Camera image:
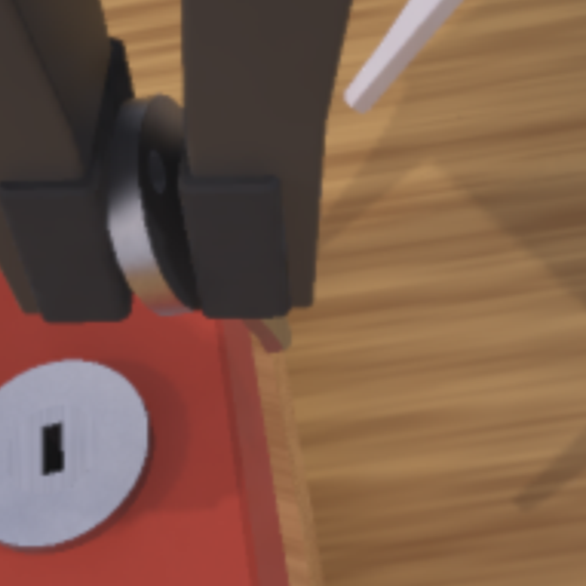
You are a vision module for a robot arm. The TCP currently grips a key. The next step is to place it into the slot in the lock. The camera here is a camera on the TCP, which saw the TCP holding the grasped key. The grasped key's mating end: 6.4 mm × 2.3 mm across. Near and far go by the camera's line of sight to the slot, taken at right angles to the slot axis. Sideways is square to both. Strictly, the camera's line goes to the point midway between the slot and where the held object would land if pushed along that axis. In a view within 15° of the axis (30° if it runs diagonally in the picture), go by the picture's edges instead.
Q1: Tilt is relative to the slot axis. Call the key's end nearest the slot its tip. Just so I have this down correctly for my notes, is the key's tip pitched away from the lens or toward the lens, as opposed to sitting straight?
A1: Away

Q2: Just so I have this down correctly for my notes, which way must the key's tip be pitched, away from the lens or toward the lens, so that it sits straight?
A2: Toward

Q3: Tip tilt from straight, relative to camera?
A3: 2° away from the camera.

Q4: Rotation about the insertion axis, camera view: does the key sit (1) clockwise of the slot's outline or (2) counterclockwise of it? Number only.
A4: 1

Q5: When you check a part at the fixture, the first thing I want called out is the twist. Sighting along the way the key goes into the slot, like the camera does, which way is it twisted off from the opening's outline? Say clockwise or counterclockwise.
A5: clockwise

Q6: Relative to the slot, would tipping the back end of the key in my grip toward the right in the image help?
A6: Yes

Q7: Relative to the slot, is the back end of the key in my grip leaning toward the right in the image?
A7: No

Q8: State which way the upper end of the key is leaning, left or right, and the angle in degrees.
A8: Left, 10 degrees

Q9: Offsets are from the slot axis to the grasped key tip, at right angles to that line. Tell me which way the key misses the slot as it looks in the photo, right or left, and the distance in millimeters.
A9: Right, 31.8 millimeters

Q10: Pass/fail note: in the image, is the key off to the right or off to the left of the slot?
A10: Off to the right
